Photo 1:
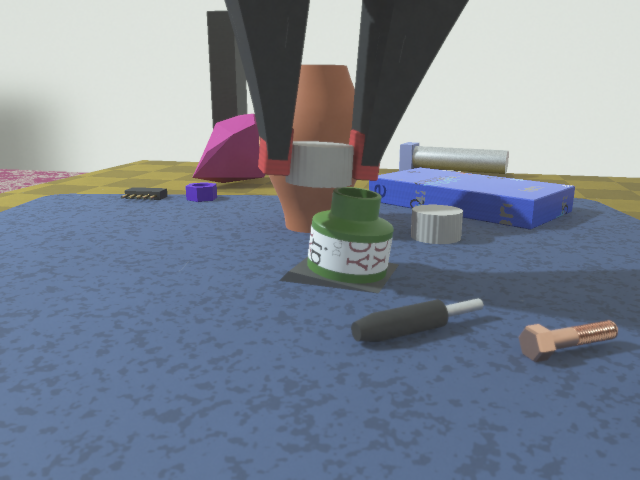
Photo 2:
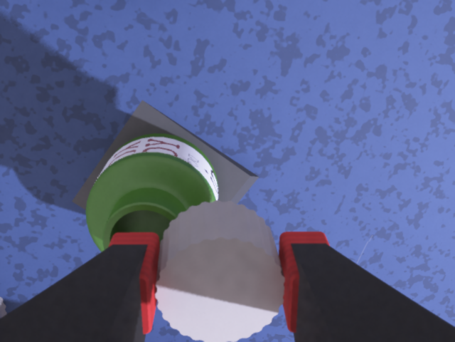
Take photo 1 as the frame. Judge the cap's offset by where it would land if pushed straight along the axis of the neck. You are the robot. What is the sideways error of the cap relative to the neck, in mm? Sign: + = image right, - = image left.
-16.3 mm
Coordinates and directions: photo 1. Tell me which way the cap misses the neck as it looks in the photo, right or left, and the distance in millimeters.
Left, 16.3 millimeters
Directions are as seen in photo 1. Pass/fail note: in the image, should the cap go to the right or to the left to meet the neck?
To the right
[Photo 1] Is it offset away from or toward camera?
Toward
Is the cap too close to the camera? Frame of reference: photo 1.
Yes.
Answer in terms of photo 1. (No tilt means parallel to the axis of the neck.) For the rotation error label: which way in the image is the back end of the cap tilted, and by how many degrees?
Left, 4°
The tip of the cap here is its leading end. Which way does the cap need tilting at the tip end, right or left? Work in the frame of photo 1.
Left
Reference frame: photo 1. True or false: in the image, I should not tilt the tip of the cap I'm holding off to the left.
False
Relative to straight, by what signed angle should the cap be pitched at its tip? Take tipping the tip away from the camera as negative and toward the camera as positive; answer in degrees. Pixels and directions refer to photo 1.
-3°
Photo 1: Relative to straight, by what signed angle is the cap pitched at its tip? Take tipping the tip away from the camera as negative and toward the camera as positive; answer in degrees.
+3°
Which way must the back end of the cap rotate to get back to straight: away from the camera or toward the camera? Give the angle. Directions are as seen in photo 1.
Toward the camera, 3°
